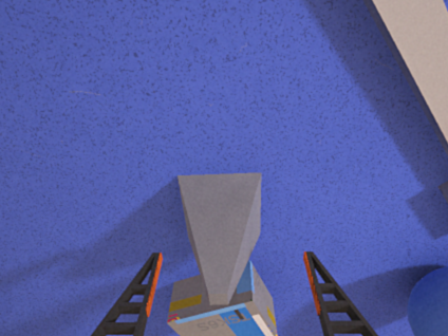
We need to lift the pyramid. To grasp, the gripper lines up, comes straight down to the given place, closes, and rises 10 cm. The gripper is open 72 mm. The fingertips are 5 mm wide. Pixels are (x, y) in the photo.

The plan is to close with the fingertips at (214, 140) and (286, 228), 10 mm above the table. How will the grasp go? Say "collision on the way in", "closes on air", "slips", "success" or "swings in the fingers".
slips
